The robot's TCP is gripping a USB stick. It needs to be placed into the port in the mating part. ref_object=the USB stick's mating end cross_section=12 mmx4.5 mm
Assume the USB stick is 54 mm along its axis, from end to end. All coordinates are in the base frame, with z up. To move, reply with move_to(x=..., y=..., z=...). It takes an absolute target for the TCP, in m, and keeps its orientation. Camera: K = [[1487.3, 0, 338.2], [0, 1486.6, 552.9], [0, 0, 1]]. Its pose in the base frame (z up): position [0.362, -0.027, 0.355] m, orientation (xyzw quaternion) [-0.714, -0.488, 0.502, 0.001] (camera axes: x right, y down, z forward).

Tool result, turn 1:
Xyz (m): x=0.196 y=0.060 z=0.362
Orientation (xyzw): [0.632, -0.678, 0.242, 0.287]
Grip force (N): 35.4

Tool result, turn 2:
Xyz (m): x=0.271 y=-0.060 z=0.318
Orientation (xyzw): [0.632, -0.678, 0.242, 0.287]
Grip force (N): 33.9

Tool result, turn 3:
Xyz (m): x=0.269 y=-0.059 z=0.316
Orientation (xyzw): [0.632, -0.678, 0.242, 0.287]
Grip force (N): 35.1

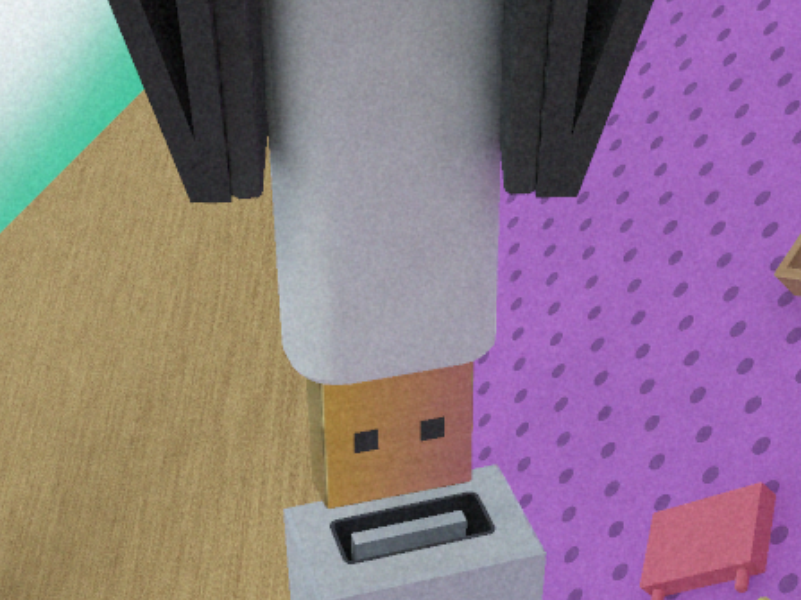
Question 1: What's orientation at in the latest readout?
[0.632, -0.678, 0.242, 0.287]

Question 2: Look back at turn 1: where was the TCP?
x=0.196 y=0.060 z=0.362

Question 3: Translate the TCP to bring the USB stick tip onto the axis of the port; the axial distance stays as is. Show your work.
Now at x=0.269 y=-0.059 z=0.316
Move by x=0.000 y=0.001 z=-0.001
x: 0.269 + 0.000 = 0.269
y: -0.059 + 0.001 = -0.058
z: 0.316 - 0.001 = 0.315
Final answer: move_to(x=0.269, y=-0.058, z=0.315)
